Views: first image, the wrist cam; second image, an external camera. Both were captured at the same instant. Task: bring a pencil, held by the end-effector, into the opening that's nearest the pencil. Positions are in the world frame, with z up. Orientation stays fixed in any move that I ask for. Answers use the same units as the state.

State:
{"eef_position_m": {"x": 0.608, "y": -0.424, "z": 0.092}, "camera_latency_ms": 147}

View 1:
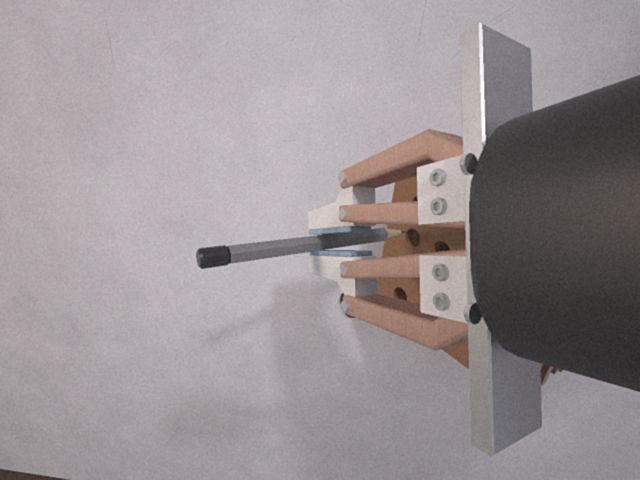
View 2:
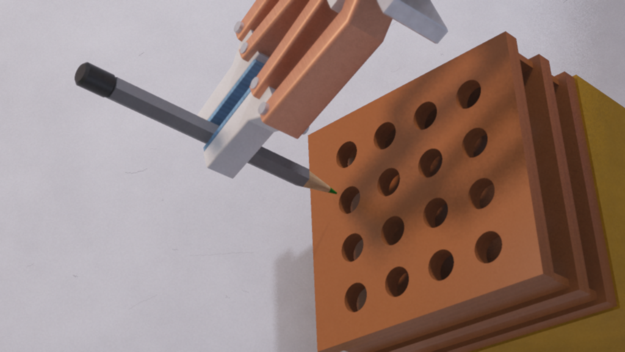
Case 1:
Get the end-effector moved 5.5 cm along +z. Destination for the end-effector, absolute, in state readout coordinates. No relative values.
{"x": 0.608, "y": -0.424, "z": 0.147}

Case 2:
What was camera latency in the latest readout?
147 ms
